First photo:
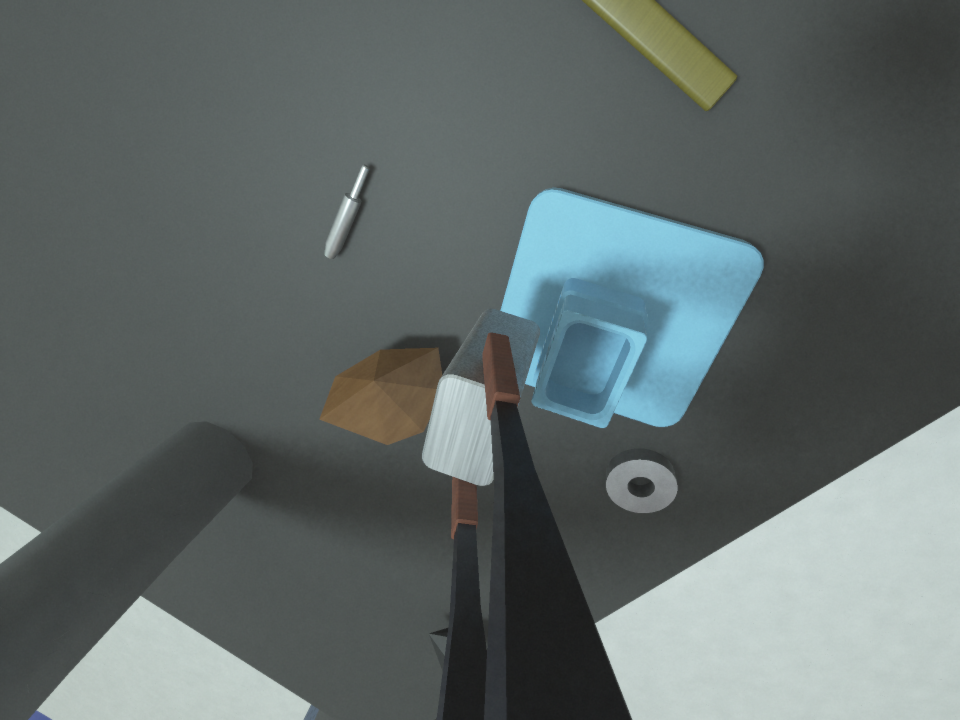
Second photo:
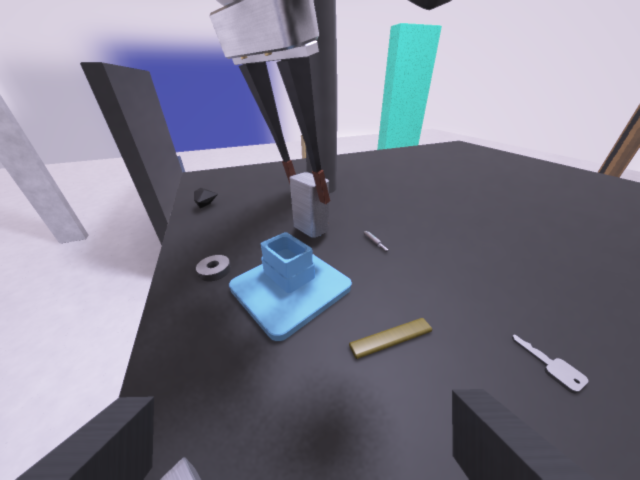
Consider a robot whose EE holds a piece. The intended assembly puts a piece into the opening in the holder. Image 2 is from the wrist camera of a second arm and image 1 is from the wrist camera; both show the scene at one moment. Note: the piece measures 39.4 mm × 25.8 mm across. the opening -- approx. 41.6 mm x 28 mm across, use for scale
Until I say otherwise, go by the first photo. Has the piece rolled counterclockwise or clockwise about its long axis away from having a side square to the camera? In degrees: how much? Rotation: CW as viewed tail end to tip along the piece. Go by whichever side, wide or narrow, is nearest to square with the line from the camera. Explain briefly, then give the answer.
Across its tip, its midline runs from [475, 346] to [528, 363]
Square to the camera, that would run from [476, 343] to [527, 365]
So it's rolled about 6° counterclockwise
Answer: Counterclockwise, 6°
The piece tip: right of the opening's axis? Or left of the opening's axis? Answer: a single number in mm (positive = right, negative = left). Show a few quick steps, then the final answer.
Tip at [501, 354], opening at [585, 372]
Gap along the axis ≈ 7.2 mm
Pushed straight in, it lands at [504, 347]
Its miss has a component of 84.7 px left
Scale that way ≈ 2.28 px/mm
Offset = 84.7 / 2.28 = 37.1 mm
Answer: -37.1
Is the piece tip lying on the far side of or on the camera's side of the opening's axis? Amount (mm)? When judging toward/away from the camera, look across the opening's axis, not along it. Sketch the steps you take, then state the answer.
The first photo: tip at [501, 354], opening at [585, 372]
The second photo: tip at [310, 228], opening at [285, 246]
Let g be the gap along the axis, d the offset away from the first photo's camera, and s the offset to the right in the first photo
s ≈ -37.2 mm
In the first photo it looks -5.0 mm out along the axis: 0.46 g + 0.87 d + 0.17 s = -5.0
In the second photo it looks 17.4 mm out along the axis: 0.83 g + 0.45 d - 0.34 s = 17.4
Solving: g = 6.9 mm, d = -2.1 mm
Answer: Camera's side, 2.1 mm
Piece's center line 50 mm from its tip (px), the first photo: [473, 417]
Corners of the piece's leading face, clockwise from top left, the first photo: [485, 307], [541, 324], [516, 398], [465, 381]
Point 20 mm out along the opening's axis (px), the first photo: [584, 395]
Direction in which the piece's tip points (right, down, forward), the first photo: [0.23, -0.44, 0.87]
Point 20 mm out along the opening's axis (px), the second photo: [284, 230]
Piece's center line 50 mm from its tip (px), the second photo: [309, 187]
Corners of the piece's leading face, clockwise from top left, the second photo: [292, 226], [308, 219], [329, 230], [313, 238]
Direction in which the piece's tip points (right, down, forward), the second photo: [0.01, 0.84, 0.55]
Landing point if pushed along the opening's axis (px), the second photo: [311, 233]
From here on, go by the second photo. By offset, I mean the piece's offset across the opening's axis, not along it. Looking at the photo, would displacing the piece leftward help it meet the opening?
Yes
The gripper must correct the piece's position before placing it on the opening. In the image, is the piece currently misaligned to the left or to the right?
To the right
